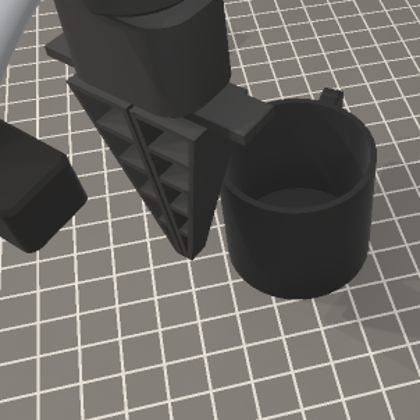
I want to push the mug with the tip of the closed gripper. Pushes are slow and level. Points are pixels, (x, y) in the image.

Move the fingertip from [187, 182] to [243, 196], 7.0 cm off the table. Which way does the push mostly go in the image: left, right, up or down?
right

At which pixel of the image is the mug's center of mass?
[300, 199]

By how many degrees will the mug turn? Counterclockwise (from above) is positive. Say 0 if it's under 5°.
18
